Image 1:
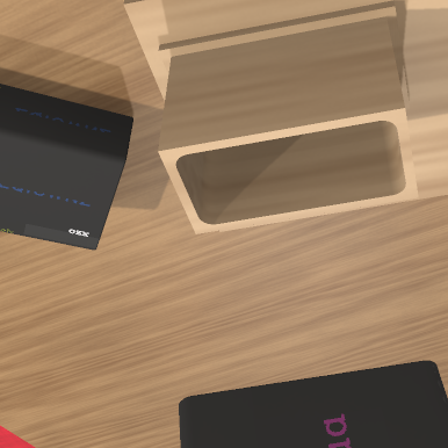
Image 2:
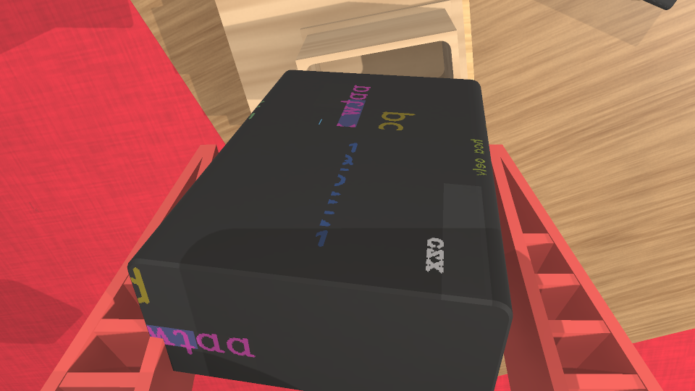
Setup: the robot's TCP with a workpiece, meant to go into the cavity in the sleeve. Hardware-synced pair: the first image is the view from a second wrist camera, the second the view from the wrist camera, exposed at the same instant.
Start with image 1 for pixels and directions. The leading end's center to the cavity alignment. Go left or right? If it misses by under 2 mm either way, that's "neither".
neither
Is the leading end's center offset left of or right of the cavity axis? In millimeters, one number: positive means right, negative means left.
+1
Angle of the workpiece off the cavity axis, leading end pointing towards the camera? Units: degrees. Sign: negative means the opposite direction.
-1
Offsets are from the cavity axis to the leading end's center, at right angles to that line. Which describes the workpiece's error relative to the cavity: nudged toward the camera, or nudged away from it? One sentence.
It's nudged away from the camera.
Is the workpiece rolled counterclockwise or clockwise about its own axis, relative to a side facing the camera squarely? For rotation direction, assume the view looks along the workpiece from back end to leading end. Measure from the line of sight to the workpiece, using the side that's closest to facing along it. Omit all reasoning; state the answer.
clockwise
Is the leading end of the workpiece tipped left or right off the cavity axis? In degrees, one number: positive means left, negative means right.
+7
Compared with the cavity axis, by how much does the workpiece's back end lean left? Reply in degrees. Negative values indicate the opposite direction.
-7
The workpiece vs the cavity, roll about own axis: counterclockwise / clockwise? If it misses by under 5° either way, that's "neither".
clockwise
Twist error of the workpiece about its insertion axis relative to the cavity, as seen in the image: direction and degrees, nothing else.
clockwise 11°
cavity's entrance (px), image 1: [293, 175]
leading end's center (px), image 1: [309, 407]
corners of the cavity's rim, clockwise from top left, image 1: [171, 157], [395, 118], [407, 192], [202, 226]
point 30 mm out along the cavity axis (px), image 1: [299, 312]
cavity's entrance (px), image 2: [381, 86]
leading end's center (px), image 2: [378, 116]
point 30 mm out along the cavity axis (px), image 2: [382, 131]
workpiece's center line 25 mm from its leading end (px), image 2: [359, 180]
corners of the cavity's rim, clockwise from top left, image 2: [303, 65], [450, 38], [456, 106], [319, 129]
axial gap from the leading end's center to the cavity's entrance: 41 mm
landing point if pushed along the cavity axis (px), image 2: [377, 56]
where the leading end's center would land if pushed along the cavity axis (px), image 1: [300, 206]
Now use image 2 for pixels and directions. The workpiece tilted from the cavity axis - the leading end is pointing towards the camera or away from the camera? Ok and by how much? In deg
1° towards
